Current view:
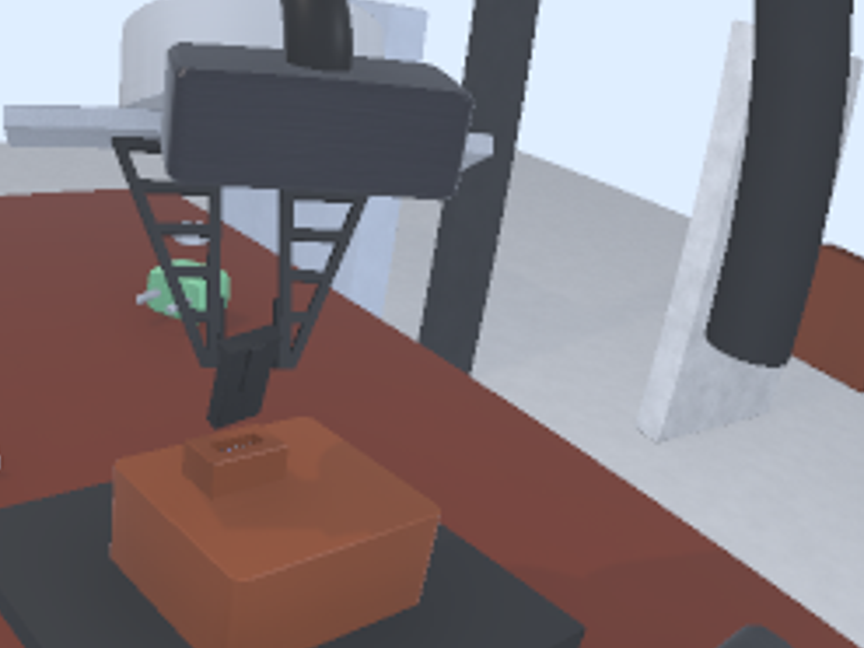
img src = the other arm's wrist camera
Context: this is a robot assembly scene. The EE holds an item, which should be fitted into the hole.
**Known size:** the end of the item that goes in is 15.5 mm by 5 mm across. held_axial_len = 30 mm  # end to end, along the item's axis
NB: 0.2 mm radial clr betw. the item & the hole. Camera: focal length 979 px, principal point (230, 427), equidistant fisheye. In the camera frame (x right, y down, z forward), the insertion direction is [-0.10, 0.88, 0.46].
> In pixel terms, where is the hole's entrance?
(237, 442)
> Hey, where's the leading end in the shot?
(233, 416)
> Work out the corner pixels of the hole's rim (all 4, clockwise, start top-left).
(208, 443), (254, 433), (265, 441), (219, 452)
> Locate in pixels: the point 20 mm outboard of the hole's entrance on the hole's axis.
(244, 378)
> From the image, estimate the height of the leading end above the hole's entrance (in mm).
7
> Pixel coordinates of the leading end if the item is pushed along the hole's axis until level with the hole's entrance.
(231, 437)
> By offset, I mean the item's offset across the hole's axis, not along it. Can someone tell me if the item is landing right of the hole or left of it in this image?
It's landing left of it.
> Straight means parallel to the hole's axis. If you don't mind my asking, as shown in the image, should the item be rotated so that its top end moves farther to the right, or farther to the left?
Its top end should move 5° farther to the left.
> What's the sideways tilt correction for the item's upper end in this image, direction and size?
Left, 5°
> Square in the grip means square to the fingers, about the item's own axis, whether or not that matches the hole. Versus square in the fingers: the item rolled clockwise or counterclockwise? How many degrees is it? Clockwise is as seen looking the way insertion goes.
Unclear from this view: somewhere between 17 degrees counterclockwise and 47 degrees counterclockwise. A closer look or another angle would help.
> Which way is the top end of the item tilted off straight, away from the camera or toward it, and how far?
Toward the camera, 18 degrees
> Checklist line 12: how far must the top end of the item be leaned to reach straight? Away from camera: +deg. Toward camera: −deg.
18°
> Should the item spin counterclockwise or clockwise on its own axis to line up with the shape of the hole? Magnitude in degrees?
Unclear from this view: somewhere between 10 degrees clockwise and 20 degrees counterclockwise. A closer look or another angle would help.
